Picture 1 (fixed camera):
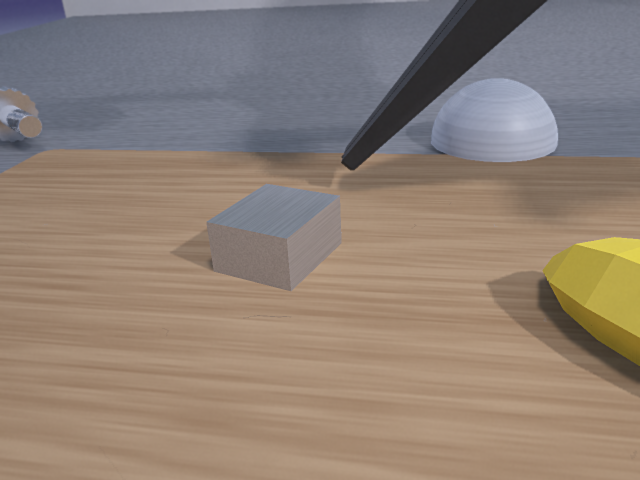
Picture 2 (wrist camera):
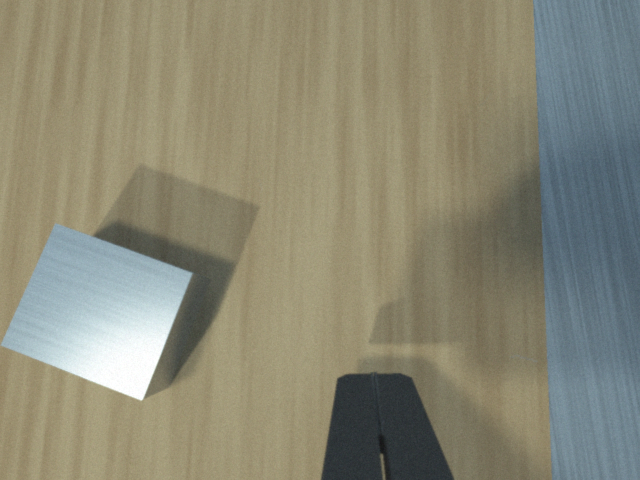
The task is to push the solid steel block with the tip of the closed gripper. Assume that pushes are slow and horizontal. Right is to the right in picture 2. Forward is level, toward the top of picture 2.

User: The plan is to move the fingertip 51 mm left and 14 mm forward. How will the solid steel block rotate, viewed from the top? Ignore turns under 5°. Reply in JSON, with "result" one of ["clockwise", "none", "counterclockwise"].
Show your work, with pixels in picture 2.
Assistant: The push goes from (373, 381) to (148, 319).
In picture 2, it goes mostly left.
The center of mass is at (114, 309). Projected to the push's height, it's at (109, 309).
The push's line passes through the center of mass.
Pushing left, through the center of mass, slides it with almost no turn.
Answer: {"result": "none"}
